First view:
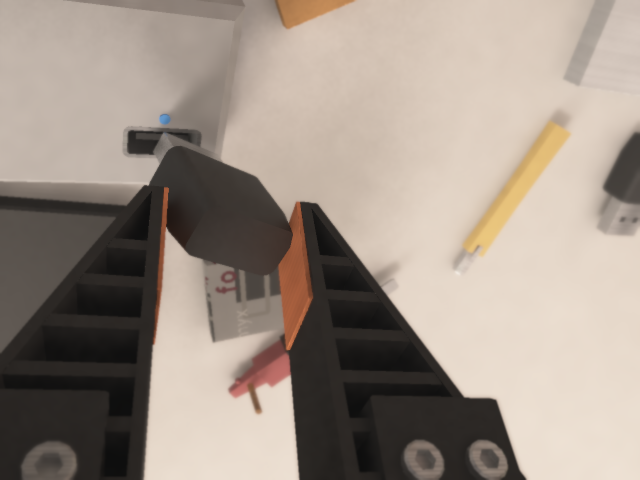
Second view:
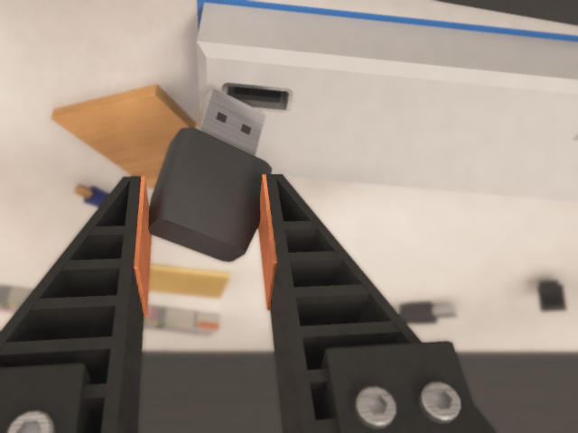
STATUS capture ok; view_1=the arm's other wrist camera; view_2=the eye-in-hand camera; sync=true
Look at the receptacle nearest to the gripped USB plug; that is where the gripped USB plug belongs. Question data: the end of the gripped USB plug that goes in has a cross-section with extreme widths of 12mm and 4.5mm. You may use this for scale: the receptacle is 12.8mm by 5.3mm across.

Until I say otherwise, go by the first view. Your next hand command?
Tilt the gripped USB plug's rear end 10° left and 6° away from the camera, pivoting on its tip. Turn it 25° counterclockwise, as seen from its rear end. Move the gripped USB plug 4.0 mm left and 1.1 mm toward the camera. Then slide it straight in.
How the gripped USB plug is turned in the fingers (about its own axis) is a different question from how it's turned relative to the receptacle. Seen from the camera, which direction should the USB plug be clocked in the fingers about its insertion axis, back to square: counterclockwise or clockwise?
counterclockwise
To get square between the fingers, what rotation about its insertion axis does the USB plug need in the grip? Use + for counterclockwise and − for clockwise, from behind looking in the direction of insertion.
23°
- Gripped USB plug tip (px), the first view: (186, 153)
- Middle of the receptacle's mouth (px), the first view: (162, 143)
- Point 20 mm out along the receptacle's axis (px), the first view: (174, 210)
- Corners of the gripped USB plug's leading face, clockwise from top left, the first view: (163, 131), (218, 154), (207, 173), (152, 151)
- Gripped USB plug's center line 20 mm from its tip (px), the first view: (220, 208)
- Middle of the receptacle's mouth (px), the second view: (257, 98)
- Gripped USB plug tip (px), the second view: (235, 105)
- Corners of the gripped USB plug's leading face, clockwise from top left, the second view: (213, 86), (266, 113), (257, 123), (204, 97)
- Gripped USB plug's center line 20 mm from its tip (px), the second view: (211, 191)
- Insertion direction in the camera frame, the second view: [0.04, -0.83, 0.56]
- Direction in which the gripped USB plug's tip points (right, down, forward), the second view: [0.19, -0.88, 0.44]
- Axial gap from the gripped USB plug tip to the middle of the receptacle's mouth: 2.8 mm
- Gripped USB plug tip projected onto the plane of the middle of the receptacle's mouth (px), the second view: (237, 95)
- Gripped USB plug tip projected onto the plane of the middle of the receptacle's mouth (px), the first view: (184, 144)
